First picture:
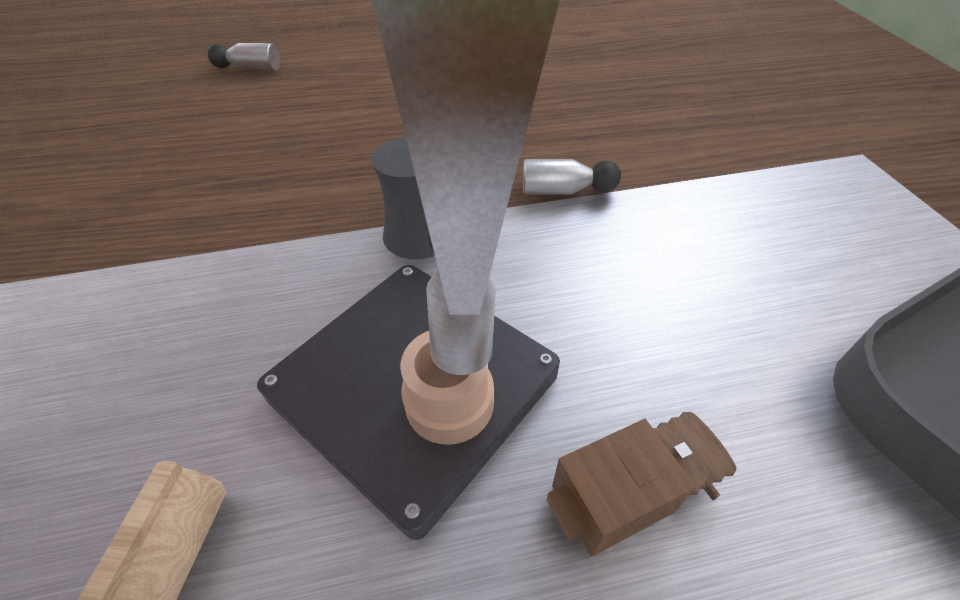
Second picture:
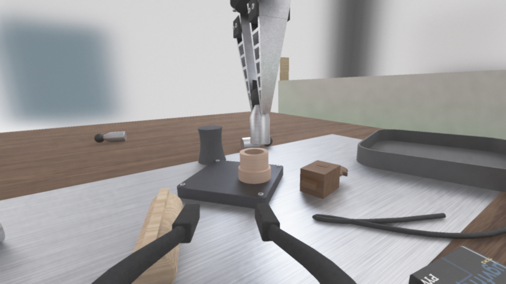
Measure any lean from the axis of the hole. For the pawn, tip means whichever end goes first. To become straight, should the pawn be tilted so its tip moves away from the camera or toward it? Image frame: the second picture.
It should be tilted so its tip moves away from the camera.
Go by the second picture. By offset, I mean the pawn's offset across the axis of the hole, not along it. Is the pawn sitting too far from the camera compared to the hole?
Yes
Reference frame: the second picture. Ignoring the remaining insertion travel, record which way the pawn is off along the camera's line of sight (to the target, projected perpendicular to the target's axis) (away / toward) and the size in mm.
Away, 1.0 mm
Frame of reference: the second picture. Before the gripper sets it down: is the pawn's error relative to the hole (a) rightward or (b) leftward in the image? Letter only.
a
